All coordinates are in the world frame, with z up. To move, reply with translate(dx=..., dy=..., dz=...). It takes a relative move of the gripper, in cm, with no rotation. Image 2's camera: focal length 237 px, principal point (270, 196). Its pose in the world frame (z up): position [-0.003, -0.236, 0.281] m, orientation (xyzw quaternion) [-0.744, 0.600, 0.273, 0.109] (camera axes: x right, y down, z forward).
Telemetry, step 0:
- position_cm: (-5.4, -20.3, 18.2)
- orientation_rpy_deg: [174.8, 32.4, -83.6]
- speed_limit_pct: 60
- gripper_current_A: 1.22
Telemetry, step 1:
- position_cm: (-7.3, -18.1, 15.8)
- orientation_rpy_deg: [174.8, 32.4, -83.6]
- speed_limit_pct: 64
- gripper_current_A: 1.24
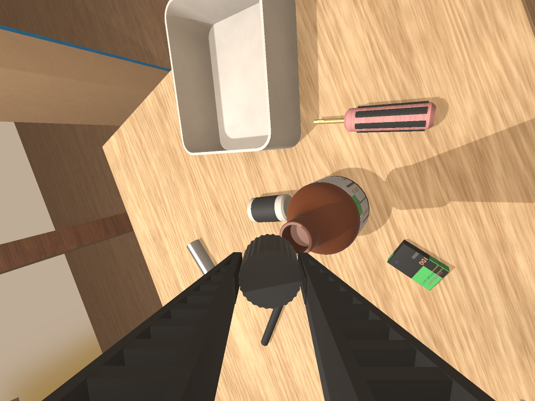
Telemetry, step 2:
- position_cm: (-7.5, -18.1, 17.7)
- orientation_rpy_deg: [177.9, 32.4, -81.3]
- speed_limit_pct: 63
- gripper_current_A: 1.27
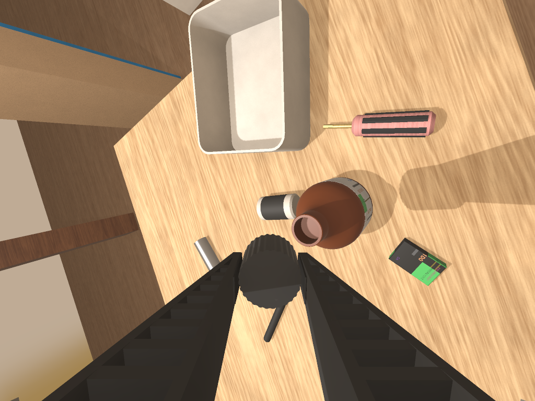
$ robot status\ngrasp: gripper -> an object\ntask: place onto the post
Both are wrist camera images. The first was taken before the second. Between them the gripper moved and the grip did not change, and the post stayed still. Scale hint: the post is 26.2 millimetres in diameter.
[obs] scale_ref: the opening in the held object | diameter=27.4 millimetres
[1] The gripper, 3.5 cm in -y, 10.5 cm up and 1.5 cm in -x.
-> translate(dx=-1.5, dy=-3.5, dz=10.5)
